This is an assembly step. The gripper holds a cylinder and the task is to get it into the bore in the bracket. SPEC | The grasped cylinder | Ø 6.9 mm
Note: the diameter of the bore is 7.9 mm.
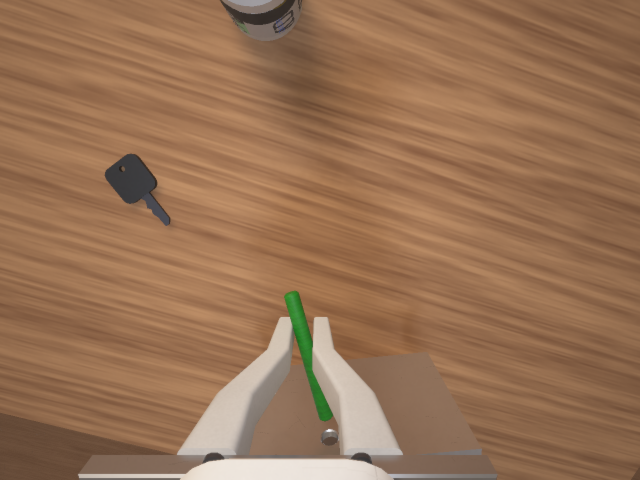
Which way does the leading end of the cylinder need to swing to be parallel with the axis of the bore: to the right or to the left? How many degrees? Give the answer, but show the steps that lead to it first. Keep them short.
Leading end at (326, 417)
50 mm back along its center line: (296, 314)
If it were straight, that would be at (314, 318)
The difference has a component of 17.2 px to the left
At about 2.32 px/mm, that's 17.2 / 2.32 = 7.4 mm
Its back end leans asin(7.4 / 50) = 9° that way, so its leading end points to the right
=> left, 9°
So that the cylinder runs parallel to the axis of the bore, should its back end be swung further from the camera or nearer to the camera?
nearer
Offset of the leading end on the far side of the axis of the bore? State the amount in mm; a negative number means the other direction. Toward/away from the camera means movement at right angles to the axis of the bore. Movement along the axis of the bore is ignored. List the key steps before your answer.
Leading end at (326, 417), bore at (329, 437)
Gap along the axis ≈ 10.4 mm
Pushed straight in, it lands at (329, 436)
Its miss has a component of 1.2 px further from the camera
Scale that way ≈ 1.78 px/mm
Offset = 1.2 / 1.78 = 0.7 mm
=> 0.7
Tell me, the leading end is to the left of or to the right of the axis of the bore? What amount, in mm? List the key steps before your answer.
Leading end at (326, 417), bore at (329, 437)
Gap along the axis ≈ 10.4 mm
Pushed straight in, it lands at (329, 436)
Its miss has a component of 0.4 px to the left
Scale that way ≈ 2.16 px/mm
Offset = 0.4 / 2.16 = 0.2 mm
=> left, 0.2 mm
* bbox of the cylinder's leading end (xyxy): [321, 414, 332, 421]
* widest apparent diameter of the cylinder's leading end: 11 px
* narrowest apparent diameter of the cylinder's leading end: 6 px
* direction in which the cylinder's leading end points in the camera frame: [0.27, 0.96, 0.07]
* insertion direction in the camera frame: [0.11, 0.96, 0.24]
